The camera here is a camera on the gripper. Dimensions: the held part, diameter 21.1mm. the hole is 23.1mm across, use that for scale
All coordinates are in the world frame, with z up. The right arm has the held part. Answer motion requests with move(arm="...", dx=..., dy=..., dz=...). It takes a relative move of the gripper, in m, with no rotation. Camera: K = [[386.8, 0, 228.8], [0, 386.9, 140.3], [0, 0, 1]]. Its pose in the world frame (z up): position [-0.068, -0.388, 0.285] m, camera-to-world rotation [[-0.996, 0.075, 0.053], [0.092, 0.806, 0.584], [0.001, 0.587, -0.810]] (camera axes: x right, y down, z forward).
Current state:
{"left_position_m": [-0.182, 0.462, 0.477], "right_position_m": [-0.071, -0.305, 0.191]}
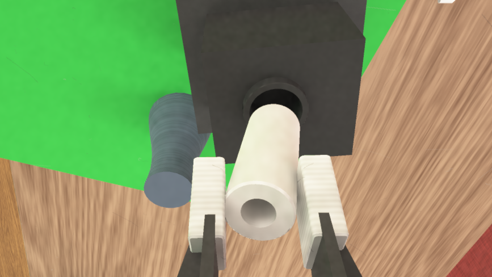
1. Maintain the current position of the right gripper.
move(arm="right", dx=0.000, dy=0.000, dz=0.000)
